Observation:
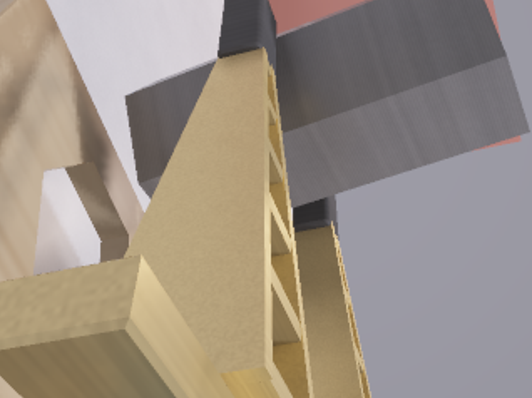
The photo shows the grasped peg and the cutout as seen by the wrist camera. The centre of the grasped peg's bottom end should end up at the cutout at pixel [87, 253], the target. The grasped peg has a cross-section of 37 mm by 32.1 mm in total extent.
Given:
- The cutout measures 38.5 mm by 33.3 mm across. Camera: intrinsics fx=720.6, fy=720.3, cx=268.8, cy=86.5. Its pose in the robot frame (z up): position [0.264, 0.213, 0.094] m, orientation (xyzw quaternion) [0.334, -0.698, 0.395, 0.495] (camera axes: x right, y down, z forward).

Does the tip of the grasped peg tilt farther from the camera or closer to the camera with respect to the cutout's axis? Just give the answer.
farther

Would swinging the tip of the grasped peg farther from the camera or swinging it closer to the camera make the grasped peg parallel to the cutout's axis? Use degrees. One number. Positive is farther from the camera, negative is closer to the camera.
-3.5

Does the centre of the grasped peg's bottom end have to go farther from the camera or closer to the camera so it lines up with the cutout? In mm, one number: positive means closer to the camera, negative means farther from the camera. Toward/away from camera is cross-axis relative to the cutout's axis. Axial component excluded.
20

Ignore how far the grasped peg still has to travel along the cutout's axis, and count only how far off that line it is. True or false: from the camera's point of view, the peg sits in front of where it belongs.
False

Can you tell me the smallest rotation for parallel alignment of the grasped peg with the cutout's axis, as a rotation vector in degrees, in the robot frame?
[-1, -7, 0]

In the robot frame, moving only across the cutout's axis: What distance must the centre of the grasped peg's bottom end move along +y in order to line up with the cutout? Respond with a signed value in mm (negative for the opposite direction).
25

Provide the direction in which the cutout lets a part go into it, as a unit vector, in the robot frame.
[0.00, 0.00, -1.00]

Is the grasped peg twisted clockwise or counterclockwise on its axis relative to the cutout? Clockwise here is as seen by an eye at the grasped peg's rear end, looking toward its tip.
counterclockwise

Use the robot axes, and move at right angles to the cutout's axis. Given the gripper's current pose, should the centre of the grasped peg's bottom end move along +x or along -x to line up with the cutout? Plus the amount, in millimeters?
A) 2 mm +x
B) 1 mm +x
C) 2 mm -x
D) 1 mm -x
C

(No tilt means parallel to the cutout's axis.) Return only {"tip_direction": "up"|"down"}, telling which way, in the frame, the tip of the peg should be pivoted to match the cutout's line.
{"tip_direction": "up"}
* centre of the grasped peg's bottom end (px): (170, 157)
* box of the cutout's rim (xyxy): [34, 162, 128, 355]
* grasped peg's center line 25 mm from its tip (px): (277, 119)
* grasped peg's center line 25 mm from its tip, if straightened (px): (282, 133)
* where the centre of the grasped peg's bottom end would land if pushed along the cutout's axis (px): (118, 168)
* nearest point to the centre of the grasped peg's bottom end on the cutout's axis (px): (146, 241)
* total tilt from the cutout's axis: 7.4°
